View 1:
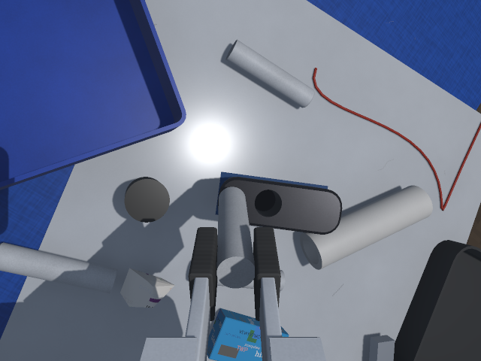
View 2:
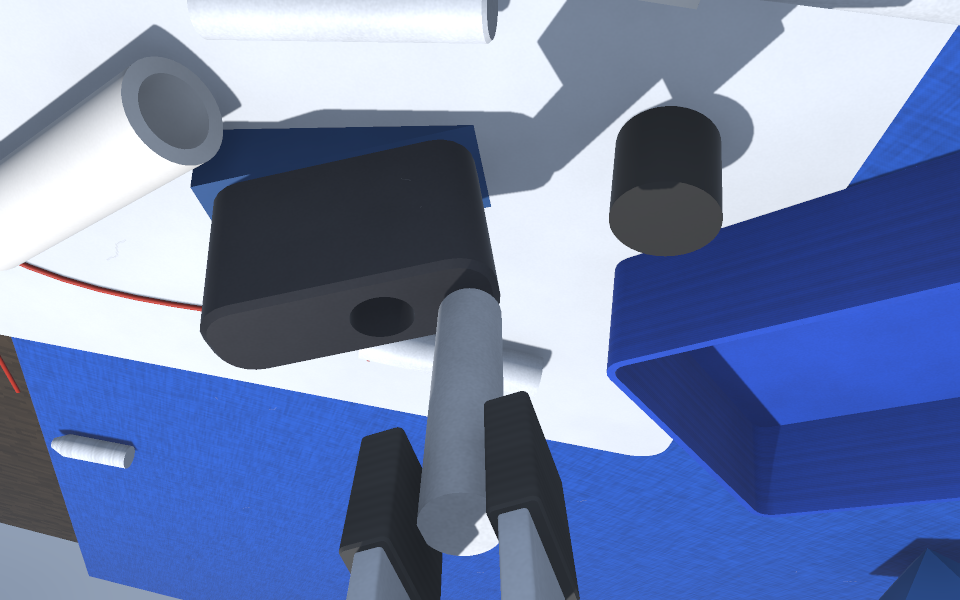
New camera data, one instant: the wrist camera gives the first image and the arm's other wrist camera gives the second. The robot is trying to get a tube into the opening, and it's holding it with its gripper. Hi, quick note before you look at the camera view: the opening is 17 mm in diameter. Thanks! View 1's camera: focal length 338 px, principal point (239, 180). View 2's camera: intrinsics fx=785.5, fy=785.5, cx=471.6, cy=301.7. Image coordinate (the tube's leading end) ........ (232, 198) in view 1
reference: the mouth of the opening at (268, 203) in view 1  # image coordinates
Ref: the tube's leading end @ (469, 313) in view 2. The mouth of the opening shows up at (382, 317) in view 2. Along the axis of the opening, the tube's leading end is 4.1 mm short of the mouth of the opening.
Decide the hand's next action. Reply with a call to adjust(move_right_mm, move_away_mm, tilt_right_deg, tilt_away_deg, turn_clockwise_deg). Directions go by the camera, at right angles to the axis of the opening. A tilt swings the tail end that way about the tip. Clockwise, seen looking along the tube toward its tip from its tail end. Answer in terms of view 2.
adjust(-22.4, 3.0, 7, 20, 0)
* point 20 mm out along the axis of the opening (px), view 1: (272, 206)
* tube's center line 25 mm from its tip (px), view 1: (233, 218)
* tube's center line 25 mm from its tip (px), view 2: (467, 372)
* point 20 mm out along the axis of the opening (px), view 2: (386, 382)
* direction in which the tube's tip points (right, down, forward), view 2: [0.02, -0.52, 0.85]
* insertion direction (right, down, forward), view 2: [-0.12, -0.78, 0.61]
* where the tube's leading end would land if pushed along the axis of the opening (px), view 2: (467, 300)
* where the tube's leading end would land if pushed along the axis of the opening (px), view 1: (232, 197)

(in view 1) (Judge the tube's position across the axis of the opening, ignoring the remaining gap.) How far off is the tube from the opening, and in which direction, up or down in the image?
3 mm up

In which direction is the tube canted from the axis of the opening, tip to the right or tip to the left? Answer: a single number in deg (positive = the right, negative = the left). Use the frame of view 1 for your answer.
-1

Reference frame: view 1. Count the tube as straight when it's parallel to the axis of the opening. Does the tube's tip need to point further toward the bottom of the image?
Yes
